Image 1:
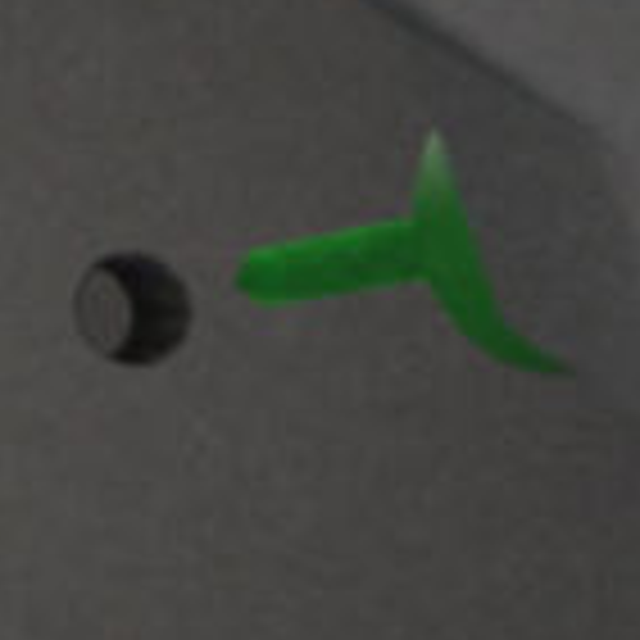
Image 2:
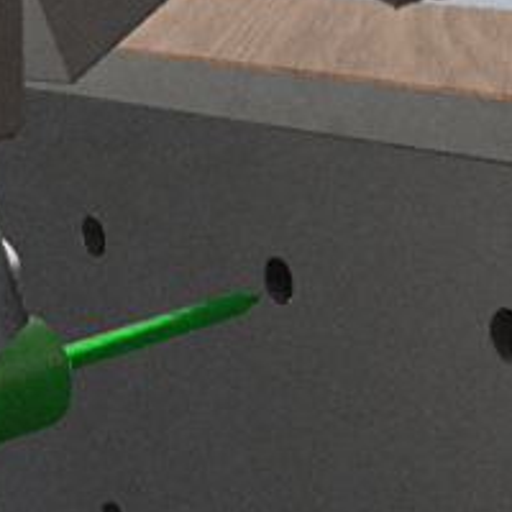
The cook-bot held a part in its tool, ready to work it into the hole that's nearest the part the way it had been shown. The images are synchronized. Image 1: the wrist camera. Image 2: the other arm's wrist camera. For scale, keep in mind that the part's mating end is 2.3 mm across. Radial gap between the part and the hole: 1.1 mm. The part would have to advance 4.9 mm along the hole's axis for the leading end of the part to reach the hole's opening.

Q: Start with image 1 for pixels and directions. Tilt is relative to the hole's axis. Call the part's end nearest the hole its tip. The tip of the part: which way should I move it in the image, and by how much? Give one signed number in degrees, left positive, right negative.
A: -12°

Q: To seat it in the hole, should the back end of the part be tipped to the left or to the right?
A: left

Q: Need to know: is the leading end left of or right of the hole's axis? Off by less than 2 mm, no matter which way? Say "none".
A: Right

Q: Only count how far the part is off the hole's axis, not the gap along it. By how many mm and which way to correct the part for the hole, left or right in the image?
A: 3.6 mm left

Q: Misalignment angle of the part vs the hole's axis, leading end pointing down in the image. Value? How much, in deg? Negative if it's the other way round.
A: 3

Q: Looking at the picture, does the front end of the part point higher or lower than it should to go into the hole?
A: lower

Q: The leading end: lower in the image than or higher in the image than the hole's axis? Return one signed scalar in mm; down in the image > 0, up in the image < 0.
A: -1.1

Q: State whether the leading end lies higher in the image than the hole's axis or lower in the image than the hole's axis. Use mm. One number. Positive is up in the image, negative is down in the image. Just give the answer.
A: 1.1
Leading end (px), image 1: (237, 283)
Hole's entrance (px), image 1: (134, 310)
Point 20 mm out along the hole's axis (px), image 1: (202, 305)
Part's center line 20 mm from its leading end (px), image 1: (432, 246)
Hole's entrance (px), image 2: (277, 281)
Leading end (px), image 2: (260, 295)
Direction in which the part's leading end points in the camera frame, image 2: [0.69, -0.30, 0.66]
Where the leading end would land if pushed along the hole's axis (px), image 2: (302, 286)
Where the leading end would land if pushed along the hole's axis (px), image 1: (219, 284)

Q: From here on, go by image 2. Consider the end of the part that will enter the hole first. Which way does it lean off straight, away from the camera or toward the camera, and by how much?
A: Away from the camera, 11°

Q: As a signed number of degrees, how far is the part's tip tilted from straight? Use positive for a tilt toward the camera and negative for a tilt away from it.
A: -11°
